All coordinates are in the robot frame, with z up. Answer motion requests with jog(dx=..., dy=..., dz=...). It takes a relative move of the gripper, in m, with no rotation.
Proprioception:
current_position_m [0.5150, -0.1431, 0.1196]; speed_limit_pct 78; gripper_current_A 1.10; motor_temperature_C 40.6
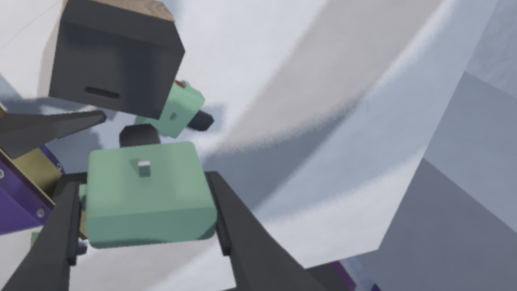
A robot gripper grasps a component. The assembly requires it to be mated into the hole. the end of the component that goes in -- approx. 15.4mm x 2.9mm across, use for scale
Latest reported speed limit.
78%
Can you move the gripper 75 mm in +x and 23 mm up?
jog(dx=0.0750, dy=0.0000, dz=0.0230)
